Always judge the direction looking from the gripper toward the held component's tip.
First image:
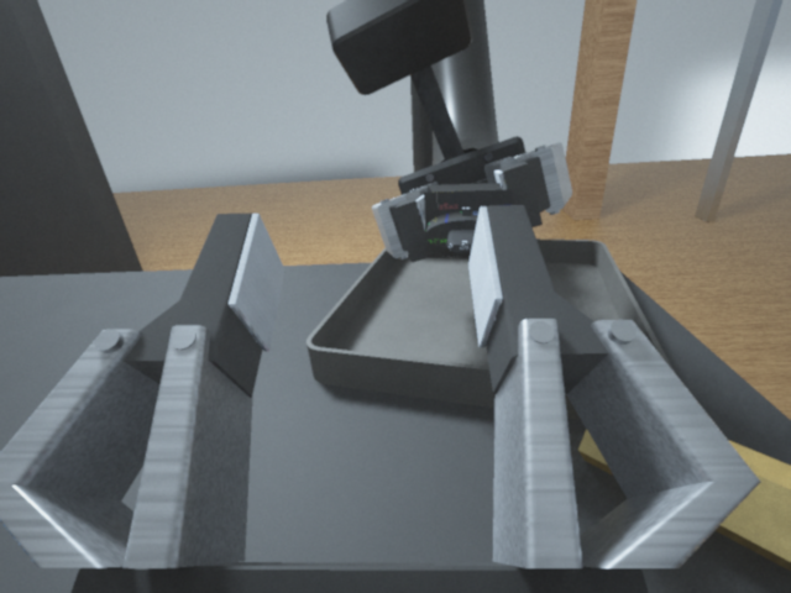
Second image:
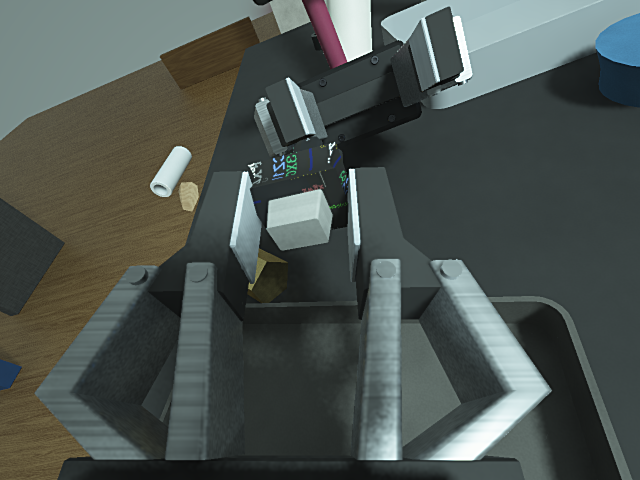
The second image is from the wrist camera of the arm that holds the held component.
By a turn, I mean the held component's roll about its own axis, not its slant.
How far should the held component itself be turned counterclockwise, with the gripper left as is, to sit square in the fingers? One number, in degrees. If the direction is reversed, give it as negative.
-16.4
